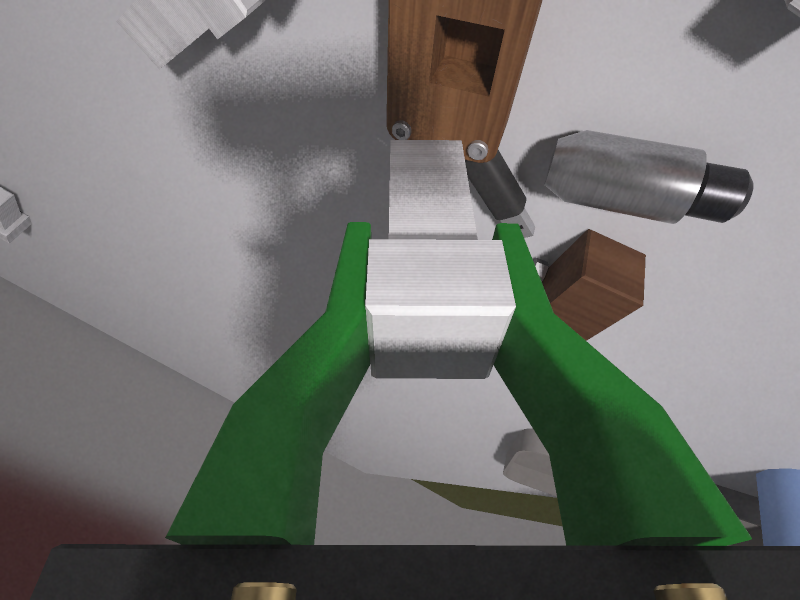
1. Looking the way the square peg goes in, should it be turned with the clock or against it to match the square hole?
With it

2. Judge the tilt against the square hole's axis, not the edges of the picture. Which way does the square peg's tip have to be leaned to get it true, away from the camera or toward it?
Toward

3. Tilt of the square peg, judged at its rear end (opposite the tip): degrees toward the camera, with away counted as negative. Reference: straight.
11°

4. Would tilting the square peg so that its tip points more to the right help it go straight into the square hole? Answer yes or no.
yes

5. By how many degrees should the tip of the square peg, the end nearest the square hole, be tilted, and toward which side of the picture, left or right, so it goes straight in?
17° to the right

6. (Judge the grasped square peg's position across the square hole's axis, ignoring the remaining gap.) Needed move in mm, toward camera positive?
10.9 mm

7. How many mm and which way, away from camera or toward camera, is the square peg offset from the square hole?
10.9 mm away from the camera.
